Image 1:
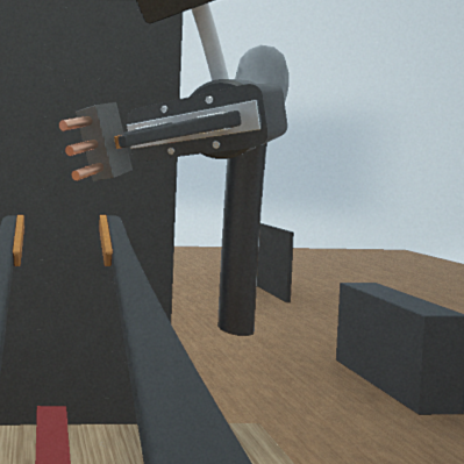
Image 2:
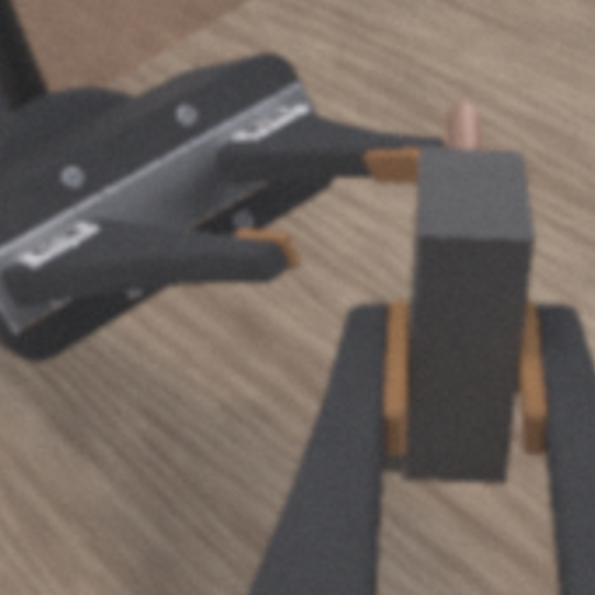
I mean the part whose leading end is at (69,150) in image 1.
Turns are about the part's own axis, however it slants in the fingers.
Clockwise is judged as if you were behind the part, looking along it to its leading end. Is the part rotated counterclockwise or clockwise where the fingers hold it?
Clockwise
